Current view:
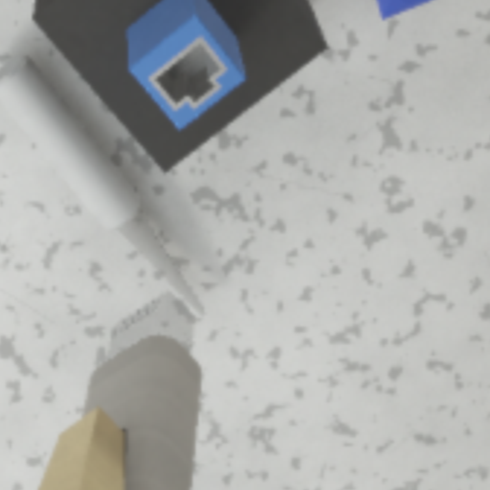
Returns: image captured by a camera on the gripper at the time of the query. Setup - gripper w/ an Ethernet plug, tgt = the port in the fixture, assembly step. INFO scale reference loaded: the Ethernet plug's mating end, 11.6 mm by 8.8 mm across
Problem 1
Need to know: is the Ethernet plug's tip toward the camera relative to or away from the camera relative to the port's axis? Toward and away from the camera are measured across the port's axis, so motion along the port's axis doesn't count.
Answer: Away
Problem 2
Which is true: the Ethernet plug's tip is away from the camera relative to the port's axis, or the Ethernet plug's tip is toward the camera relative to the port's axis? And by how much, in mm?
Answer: Away, 8.2 mm
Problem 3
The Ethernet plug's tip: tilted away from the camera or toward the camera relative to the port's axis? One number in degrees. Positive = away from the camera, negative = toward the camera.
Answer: -4
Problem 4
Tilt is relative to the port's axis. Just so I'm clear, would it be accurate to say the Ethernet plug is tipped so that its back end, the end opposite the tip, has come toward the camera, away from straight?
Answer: No
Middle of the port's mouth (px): (187, 74)
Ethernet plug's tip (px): (154, 320)
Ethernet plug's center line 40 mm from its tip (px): (129, 485)
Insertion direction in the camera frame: [-0.04, -0.59, 0.80]
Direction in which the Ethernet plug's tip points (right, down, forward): [0.07, -0.66, 0.75]
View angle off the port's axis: 19°
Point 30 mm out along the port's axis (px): (195, 127)
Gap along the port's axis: 88.1 mm
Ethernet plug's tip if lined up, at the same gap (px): (215, 268)
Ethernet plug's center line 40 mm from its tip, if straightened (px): (162, 467)
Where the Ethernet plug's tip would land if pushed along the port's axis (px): (142, 116)
